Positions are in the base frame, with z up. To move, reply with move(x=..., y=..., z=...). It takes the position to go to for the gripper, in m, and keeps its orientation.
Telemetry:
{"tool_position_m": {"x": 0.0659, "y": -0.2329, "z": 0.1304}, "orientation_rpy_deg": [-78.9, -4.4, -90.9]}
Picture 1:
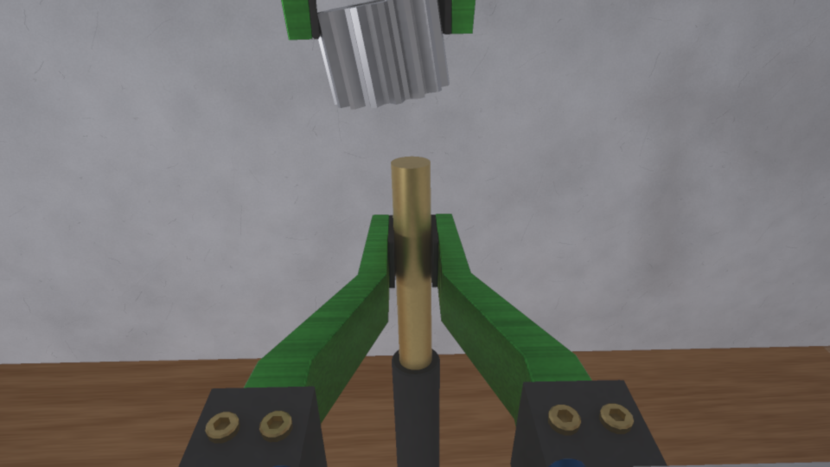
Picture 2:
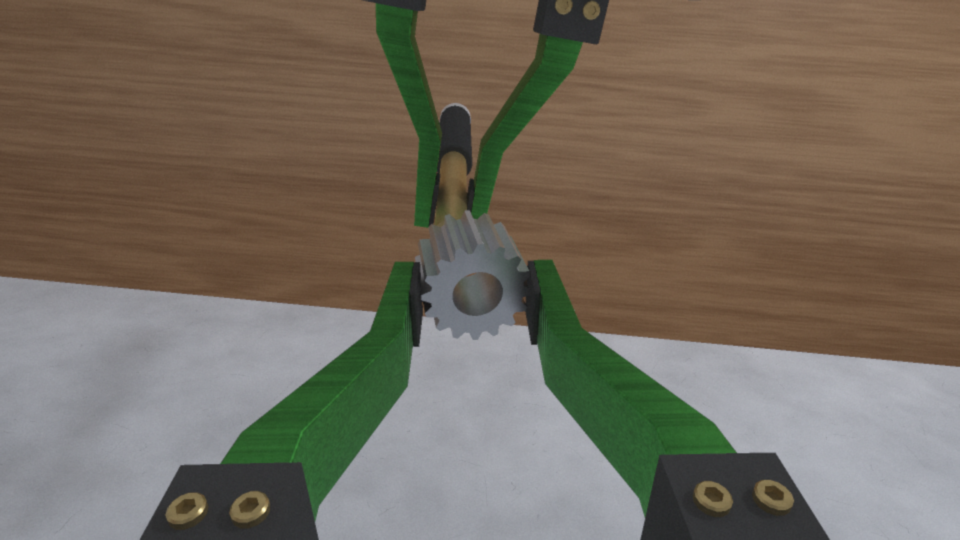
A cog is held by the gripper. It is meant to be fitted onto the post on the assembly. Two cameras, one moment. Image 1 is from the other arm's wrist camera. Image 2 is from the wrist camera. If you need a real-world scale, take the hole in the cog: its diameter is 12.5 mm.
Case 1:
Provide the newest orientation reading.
[-78.9, -4.4, -90.9]

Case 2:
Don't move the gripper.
move(x=0.0659, y=-0.2329, z=0.1304)
